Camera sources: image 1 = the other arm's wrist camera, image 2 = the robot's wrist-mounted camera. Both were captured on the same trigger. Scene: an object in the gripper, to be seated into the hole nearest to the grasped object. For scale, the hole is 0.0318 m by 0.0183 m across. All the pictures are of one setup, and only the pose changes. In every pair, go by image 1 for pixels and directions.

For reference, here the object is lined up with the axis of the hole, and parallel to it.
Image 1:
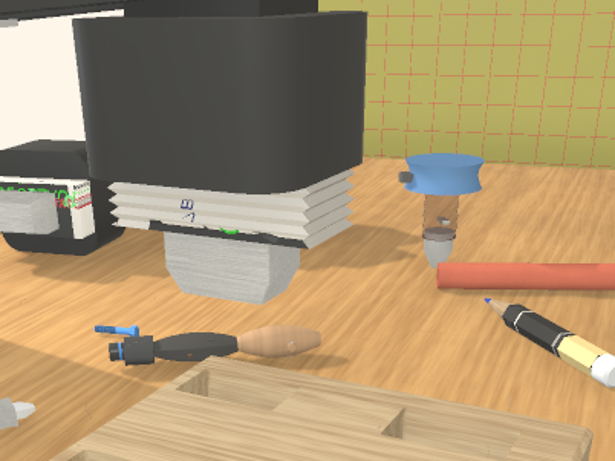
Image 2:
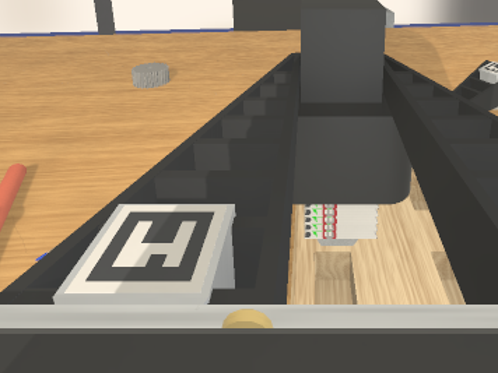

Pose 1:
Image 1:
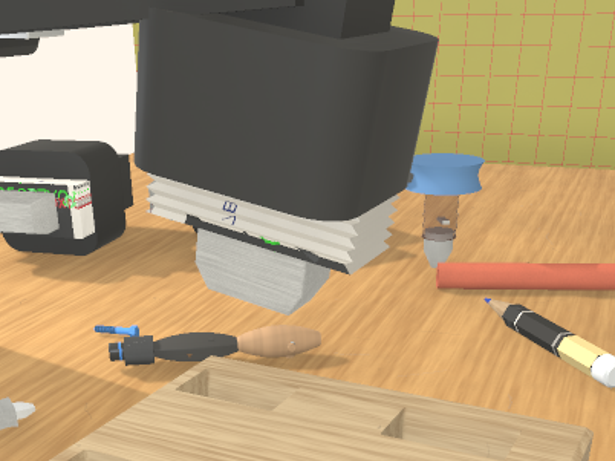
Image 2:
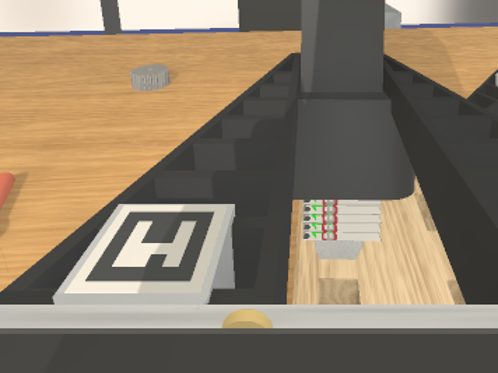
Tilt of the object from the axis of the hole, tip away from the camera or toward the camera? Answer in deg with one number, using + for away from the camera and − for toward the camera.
+5
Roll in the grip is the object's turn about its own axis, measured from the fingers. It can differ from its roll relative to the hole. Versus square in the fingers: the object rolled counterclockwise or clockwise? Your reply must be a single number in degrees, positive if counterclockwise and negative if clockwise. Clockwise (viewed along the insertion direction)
0
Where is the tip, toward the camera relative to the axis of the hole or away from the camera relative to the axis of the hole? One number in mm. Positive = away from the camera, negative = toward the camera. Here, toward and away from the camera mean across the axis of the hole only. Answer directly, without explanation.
-2.1
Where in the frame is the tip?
(259, 293)
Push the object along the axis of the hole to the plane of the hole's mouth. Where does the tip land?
(261, 390)

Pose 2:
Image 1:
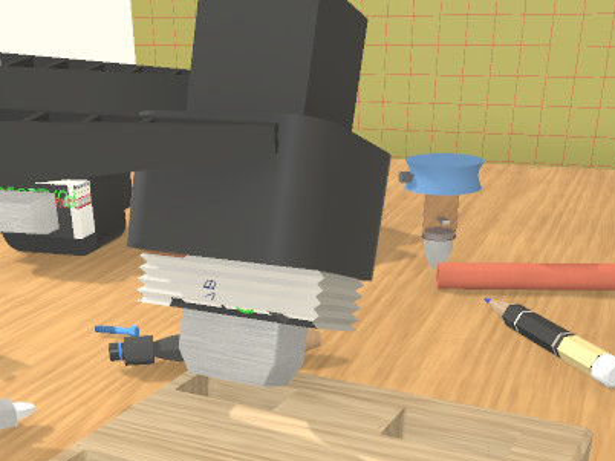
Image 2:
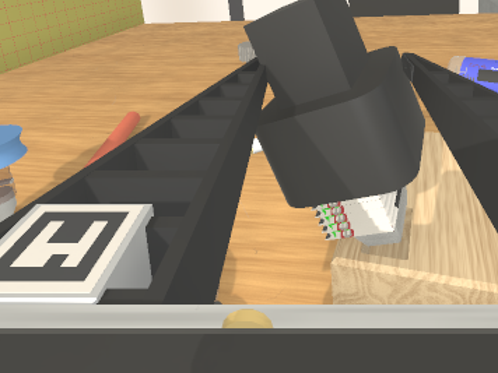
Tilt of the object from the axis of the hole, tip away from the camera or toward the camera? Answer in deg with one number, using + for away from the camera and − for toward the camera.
-17
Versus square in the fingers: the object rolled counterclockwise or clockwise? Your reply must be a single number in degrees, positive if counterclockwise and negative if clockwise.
-20
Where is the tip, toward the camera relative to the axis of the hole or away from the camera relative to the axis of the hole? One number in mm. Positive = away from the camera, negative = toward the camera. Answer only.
0.0
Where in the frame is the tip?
(237, 379)
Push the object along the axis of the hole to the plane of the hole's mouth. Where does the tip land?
(238, 388)

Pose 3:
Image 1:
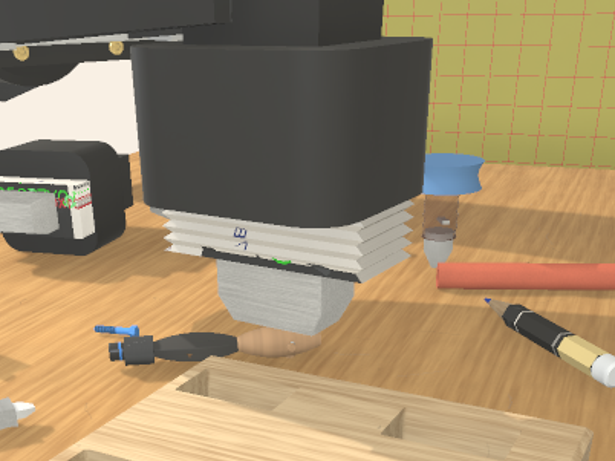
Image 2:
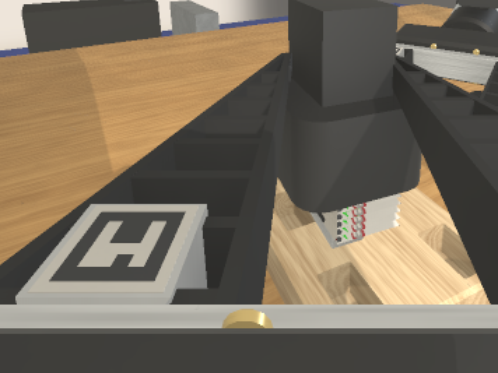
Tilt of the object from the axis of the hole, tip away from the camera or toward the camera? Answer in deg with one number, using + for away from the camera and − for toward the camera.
0
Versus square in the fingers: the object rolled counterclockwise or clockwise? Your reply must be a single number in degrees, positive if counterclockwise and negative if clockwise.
+22
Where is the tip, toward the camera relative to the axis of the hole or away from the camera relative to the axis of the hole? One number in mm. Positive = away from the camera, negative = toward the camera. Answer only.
-8.2
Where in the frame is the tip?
(285, 319)
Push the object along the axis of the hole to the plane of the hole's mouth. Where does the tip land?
(286, 398)
